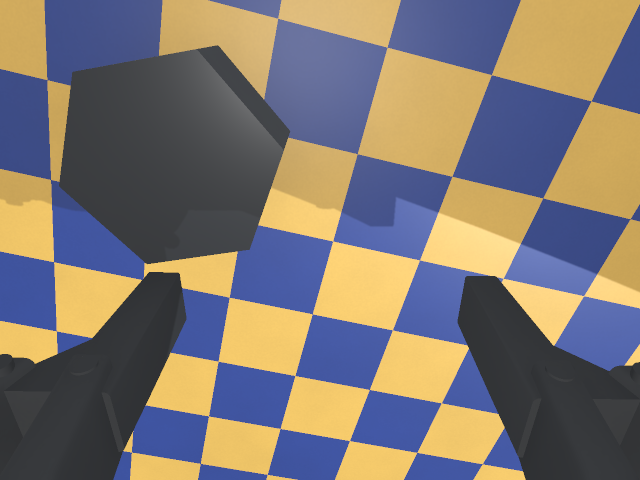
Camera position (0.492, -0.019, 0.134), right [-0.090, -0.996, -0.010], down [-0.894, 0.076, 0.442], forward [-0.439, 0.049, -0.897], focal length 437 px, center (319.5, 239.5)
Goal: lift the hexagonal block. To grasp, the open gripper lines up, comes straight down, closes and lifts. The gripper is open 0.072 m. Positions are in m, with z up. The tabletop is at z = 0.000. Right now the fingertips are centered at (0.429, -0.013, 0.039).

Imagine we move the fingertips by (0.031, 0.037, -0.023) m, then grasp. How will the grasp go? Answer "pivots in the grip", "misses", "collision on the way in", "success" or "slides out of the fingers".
success

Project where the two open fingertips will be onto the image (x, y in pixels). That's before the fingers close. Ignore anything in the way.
(51, 169) and (308, 171)

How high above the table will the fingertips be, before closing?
0.016 m

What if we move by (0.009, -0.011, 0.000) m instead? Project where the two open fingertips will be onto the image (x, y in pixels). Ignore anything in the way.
(219, 263) and (509, 267)
